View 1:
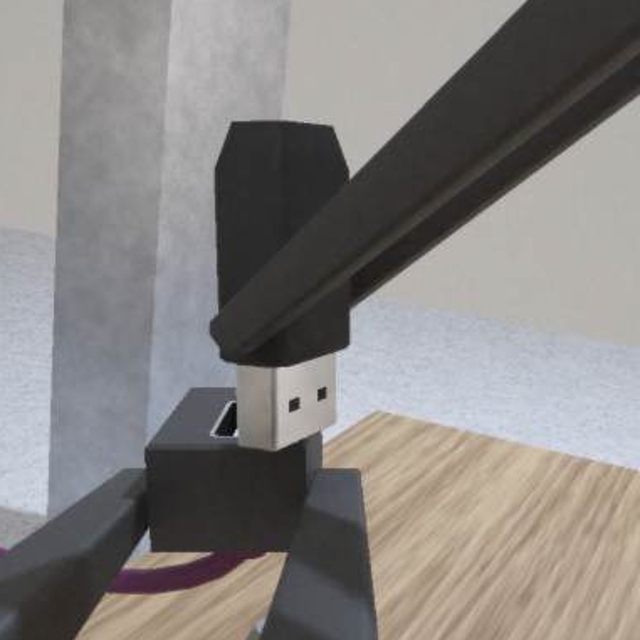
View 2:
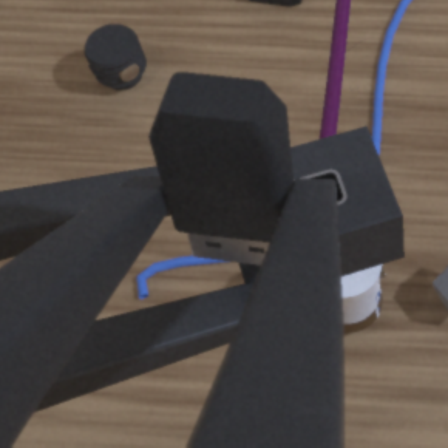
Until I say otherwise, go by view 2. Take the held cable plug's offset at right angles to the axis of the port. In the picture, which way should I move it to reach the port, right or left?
right
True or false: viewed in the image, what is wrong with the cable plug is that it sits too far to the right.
False
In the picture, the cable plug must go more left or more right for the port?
More right
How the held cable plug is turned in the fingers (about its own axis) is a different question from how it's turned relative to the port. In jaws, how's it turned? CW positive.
+7°
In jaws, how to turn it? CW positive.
-7°
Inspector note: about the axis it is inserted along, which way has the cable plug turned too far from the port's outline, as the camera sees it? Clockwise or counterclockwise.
clockwise
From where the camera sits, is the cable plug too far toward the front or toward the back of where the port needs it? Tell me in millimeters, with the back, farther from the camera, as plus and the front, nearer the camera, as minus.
-8 mm
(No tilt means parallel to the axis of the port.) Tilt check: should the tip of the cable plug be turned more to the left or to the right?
right
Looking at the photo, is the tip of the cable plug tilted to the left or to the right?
To the left.
